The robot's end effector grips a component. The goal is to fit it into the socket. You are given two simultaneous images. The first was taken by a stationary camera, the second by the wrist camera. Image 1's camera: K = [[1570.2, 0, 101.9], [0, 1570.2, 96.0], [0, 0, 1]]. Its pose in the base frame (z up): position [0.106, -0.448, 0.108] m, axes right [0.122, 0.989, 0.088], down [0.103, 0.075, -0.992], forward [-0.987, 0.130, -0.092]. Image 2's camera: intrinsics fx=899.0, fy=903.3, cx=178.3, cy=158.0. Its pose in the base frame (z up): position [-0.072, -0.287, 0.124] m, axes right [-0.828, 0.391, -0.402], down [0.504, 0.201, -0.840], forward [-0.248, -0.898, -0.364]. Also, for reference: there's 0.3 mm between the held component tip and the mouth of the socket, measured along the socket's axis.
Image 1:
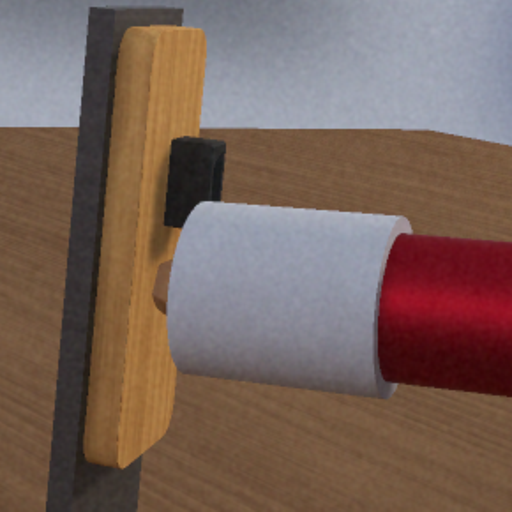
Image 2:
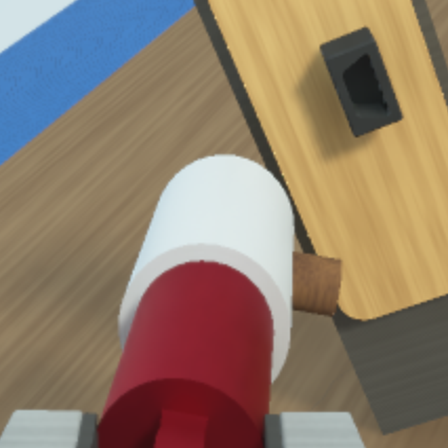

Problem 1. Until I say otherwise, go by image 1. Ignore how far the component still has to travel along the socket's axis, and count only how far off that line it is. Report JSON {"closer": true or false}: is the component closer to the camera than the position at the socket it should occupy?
{"closer": true}

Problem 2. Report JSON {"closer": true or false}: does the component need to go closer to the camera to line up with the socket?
{"closer": false}

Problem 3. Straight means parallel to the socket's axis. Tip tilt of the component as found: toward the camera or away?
As found, the tip is tilted 5° away from the camera.

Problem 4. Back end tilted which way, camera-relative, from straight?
Toward the camera.

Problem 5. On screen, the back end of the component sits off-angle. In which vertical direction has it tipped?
Up

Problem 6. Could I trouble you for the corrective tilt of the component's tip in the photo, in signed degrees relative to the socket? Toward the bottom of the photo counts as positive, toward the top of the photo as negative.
-3°

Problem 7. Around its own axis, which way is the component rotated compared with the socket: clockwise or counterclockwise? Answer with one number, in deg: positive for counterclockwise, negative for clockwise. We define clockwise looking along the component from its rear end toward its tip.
-31
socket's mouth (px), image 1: [216, 186]
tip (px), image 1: [158, 283]
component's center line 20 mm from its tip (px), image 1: [295, 296]
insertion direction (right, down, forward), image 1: [-0.93, -0.11, 0.34]
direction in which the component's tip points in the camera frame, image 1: [-0.91, -0.04, 0.42]
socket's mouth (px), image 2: [364, 90]
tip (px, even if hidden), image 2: [226, 213]
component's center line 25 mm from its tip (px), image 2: [210, 295]
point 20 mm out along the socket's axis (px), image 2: [389, 144]
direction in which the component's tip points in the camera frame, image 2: [0.13, -0.37, 0.92]
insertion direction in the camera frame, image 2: [0.03, -0.41, 0.91]
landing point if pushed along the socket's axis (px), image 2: [226, 212]
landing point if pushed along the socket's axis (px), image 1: [156, 282]

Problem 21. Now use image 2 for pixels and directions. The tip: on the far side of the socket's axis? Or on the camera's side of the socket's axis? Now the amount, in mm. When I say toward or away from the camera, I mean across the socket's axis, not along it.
15.4 mm to the far side
